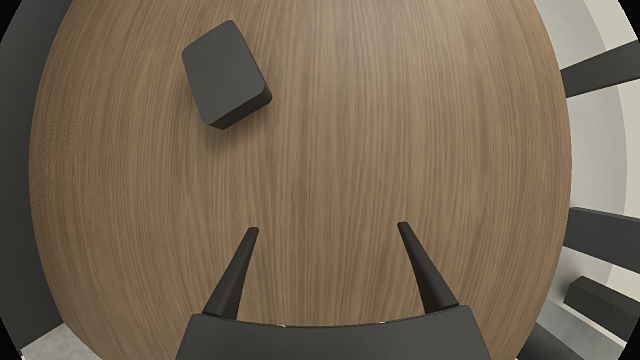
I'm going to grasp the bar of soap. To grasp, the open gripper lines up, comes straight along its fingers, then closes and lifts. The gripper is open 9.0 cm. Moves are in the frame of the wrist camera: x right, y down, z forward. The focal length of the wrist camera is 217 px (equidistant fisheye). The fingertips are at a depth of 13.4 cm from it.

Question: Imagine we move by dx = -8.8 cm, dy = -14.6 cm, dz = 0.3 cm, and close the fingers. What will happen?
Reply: It slips out as the fingers close.

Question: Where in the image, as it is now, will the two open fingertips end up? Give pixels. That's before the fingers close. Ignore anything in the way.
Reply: (175, 51) and (270, 27)

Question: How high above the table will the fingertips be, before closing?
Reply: 2.0 cm

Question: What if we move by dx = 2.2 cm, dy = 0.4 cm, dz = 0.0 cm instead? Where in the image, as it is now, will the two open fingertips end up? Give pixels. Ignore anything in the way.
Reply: (292, 236) and (426, 228)

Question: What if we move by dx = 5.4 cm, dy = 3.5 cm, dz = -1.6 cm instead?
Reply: (343, 290) and (469, 271)

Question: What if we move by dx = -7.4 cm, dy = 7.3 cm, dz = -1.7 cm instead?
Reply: (173, 315) and (282, 335)
